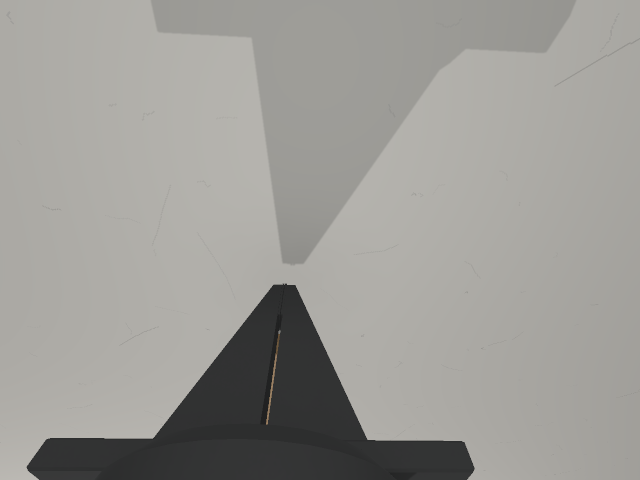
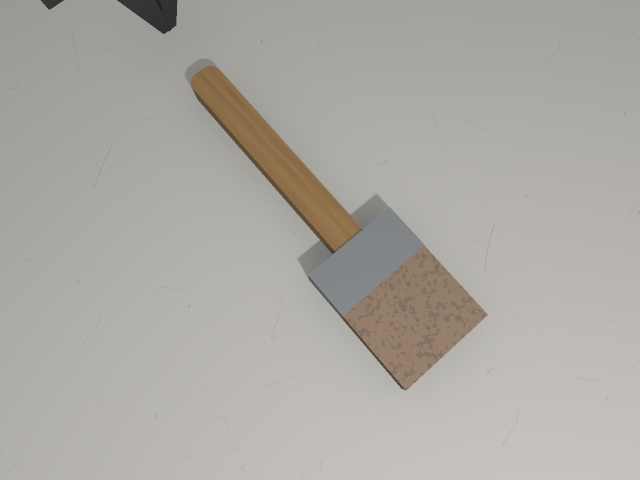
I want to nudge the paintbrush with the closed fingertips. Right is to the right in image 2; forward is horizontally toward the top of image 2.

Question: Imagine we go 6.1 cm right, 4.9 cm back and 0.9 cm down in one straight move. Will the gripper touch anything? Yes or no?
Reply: Yes
